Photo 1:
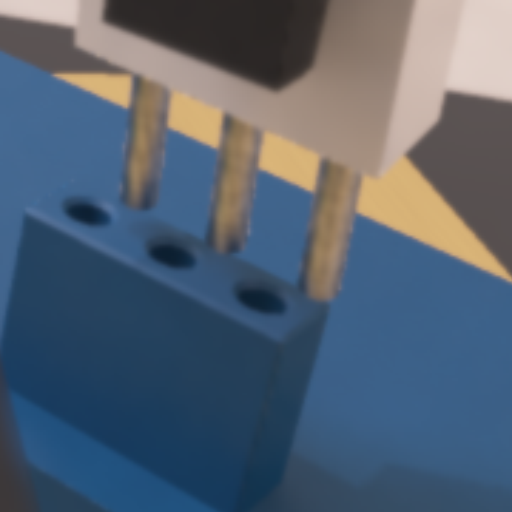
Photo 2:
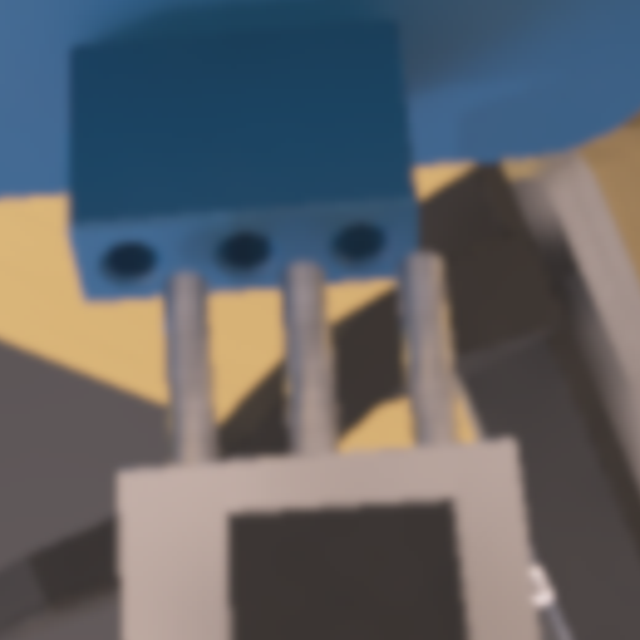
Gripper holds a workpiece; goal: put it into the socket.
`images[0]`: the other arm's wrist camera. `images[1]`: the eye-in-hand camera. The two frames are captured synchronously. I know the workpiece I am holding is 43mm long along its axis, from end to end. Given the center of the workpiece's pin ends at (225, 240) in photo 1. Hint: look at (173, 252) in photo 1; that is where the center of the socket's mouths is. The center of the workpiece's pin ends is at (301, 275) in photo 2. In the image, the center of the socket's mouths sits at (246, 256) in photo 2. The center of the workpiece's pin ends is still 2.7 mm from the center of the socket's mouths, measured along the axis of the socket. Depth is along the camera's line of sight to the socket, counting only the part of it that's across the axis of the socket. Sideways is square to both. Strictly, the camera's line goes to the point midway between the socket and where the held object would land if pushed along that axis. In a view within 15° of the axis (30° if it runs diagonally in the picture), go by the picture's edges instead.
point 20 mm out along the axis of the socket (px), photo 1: (224, 34)
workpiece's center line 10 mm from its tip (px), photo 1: (240, 142)
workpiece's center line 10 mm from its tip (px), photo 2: (311, 406)
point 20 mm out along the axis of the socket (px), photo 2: (259, 492)
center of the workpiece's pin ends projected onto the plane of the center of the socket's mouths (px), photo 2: (299, 245)
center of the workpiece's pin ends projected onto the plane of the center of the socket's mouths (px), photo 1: (218, 269)

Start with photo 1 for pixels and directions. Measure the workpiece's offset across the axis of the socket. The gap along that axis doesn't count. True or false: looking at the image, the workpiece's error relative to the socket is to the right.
True

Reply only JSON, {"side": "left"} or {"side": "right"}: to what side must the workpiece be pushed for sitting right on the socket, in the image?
{"side": "left"}

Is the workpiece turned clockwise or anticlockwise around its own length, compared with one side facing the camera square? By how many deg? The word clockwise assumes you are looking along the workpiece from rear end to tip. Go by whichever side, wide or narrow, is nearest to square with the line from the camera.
25.1° clockwise

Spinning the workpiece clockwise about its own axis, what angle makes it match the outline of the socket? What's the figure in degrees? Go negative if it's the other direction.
0.0

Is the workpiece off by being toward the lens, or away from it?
Toward the lens, 1 mm.

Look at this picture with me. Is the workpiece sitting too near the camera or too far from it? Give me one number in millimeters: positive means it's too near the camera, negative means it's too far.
+1 mm

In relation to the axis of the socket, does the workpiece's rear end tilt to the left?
yes

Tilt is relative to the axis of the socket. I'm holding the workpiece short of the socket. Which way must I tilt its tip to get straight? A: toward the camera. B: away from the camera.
A

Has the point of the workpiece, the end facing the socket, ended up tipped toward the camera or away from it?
Away from it

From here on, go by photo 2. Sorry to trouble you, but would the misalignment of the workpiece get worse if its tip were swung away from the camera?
No

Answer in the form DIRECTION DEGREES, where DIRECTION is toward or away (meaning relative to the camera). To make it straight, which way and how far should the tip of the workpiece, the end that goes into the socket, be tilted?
away 10.8
